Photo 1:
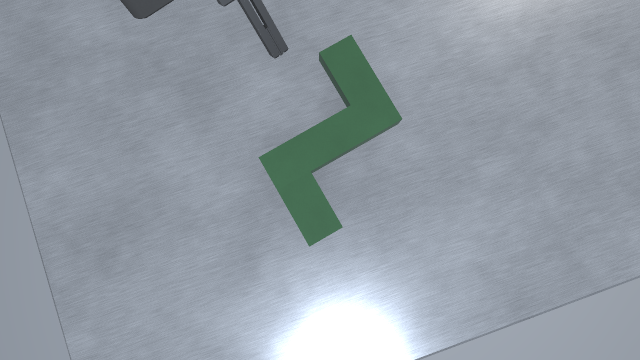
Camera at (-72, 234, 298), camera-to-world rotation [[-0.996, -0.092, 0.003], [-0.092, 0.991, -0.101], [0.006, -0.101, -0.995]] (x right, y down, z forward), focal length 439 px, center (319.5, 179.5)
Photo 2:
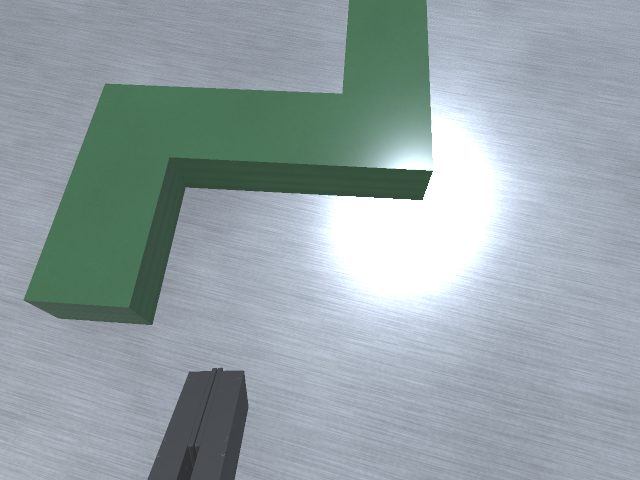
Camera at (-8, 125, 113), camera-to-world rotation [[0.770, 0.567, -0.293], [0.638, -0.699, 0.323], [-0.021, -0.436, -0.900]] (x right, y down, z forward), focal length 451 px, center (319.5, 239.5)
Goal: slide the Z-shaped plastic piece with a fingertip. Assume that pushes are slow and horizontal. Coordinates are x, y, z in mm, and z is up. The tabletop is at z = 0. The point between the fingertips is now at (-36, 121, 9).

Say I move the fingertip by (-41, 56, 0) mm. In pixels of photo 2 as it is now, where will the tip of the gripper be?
(259, 135)

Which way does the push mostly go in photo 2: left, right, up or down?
up

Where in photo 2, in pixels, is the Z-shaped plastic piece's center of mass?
(262, 141)

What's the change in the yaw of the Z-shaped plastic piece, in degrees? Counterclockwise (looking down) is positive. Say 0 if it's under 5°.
0
